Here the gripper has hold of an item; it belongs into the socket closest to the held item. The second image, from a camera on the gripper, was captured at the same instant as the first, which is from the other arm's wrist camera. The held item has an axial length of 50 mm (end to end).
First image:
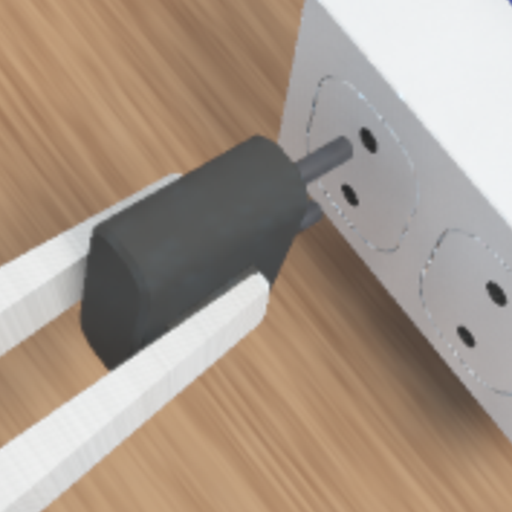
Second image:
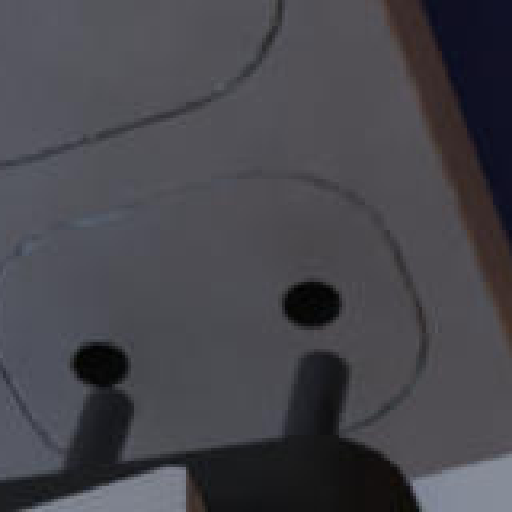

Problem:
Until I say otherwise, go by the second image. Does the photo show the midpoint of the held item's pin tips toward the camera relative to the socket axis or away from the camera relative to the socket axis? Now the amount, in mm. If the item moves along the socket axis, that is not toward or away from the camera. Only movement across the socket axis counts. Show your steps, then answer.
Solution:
The second image: tip at [215, 385], socket at [204, 335]
The first image: tip at [331, 179], socket at [358, 169]
Let g be the gap along the axis, d the offset away from the second image's camera, and s the offset to the right in the second image
s ≈ 1.1 mm
In the second image it looks 4.0 mm out along the axis: 0.62 g + 0.79 d = 4.0
In the first image it looks 5.0 mm out along the axis: 0.91 g - 0.03 d + 0.42 s = 5.0
Solving: g = 5.0 mm, d = 1.1 mm
Answer: 1.1 mm away

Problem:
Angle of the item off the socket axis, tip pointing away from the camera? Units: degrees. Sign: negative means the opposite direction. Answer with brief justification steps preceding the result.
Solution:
Tip at [215, 385]
10 mm back along its center line: [192, 470]
If it were straight, that would be at [212, 466]
The difference has a component of 5.6 px away from the camera
At about 9.6 px/mm, that's 5.6 / 9.6 = 0.6 mm
Its rear end leans asin(0.6 / 10) = 3° that way, so its tip points toward the camera
Answer: -3

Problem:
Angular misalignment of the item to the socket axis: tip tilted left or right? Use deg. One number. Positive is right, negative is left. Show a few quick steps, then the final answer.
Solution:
Tip at [215, 385]
10 mm back along its center line: [192, 470]
If it were straight, that would be at [212, 466]
The difference has a component of 19.8 px left
At about 12.84 px/mm, that's 19.8 / 12.84 = 1.5 mm
Its rear end leans asin(1.5 / 10) = 9° that way, so its tip points right
Answer: 9

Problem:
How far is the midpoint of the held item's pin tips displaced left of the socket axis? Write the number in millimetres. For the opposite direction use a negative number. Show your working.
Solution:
Tip at [215, 385], socket at [204, 335]
Gap along the axis ≈ 5.0 mm
Pushed straight in, it lands at [216, 347]
Its miss has a component of 12.8 px right
Scale that way ≈ 11.92 px/mm
Offset = 12.8 / 11.92 = 1.1 mm
Answer: -1.1

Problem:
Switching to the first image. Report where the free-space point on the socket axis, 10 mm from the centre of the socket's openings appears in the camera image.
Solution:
[315, 198]

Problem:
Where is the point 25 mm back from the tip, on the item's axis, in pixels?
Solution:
[224, 242]

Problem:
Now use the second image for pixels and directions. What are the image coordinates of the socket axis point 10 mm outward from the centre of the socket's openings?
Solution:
[200, 412]

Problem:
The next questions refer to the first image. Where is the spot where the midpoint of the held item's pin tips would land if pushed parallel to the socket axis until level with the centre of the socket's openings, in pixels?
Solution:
[353, 164]
